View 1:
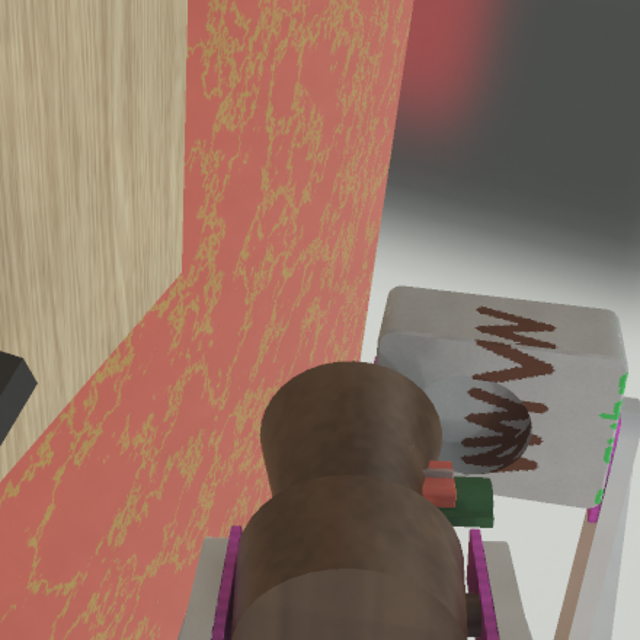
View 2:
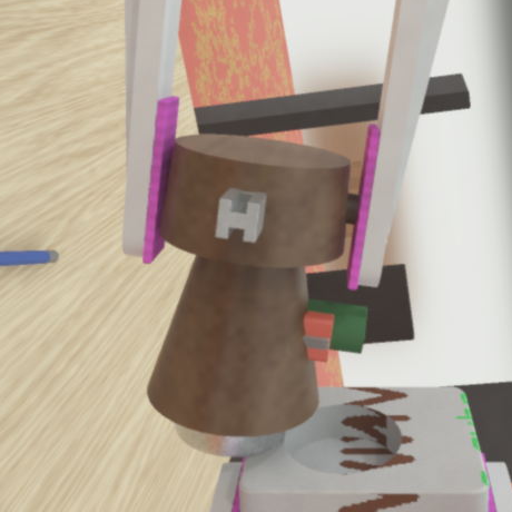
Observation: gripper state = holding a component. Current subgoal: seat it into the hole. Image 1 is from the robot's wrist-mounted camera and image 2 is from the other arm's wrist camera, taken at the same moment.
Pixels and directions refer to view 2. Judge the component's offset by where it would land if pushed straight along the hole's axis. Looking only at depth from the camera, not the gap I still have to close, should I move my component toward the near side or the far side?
Toward the near side.
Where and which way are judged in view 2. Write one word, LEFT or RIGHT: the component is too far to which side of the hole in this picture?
LEFT
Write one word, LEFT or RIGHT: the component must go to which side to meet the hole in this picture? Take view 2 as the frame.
RIGHT
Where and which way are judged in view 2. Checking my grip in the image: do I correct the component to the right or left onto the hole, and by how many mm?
Right, 22.0 mm
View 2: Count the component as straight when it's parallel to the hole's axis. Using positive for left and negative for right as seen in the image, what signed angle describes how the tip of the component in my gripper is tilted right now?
8.9°
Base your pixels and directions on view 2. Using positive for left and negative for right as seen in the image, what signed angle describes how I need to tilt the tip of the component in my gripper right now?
-8.9°
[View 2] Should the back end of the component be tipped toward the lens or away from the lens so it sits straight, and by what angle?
Toward the lens, 2.6°
